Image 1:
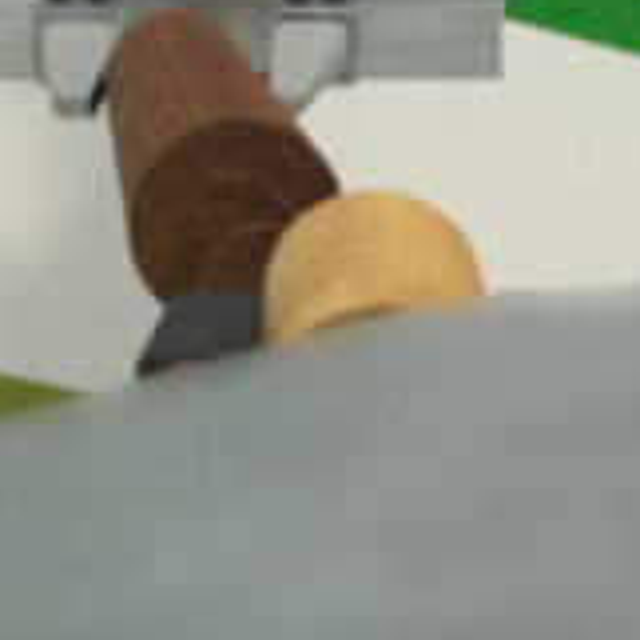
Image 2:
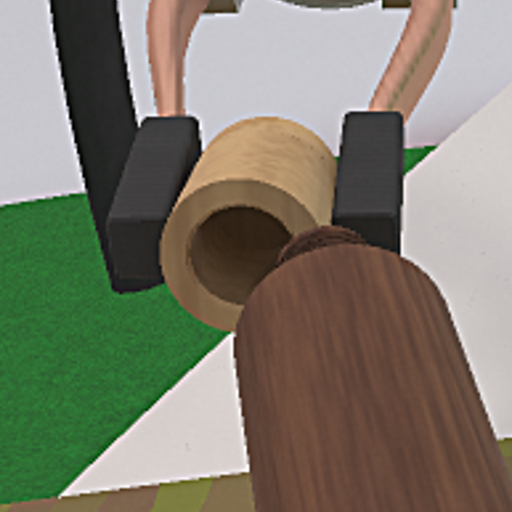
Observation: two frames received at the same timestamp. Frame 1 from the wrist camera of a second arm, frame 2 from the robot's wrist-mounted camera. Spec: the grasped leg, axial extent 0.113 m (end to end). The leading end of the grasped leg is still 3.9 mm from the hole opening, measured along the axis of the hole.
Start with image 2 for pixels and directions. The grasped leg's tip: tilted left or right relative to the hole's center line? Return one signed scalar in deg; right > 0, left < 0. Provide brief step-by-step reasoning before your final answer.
Tip at [325, 270]
50 mm back along its center line: [370, 451]
If it were straight, that would be at [291, 439]
The difference has a component of 80.3 px right
At about 8.4 px/mm, that's 80.3 / 8.4 = 9.6 mm
Its tail end leans asin(9.6 / 50) = 11° that way, so its tip points left
Final answer: -11
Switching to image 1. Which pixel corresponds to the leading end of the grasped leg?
[264, 285]
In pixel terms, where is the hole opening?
[373, 293]
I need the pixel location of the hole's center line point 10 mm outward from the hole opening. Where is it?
[370, 261]
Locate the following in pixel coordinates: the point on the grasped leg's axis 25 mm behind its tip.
[236, 221]
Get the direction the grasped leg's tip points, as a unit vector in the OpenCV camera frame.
[0.19, 0.19, -0.96]
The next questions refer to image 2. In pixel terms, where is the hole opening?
[242, 258]
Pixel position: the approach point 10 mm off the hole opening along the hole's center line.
[233, 284]
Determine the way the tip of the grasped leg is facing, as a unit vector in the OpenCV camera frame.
[-0.19, -0.56, 0.81]
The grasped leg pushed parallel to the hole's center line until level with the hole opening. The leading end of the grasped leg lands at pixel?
[327, 260]
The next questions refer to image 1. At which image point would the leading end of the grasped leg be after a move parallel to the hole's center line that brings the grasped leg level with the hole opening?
[263, 298]
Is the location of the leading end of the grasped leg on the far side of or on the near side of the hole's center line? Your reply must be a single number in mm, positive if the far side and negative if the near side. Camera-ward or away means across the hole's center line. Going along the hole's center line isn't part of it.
0.6
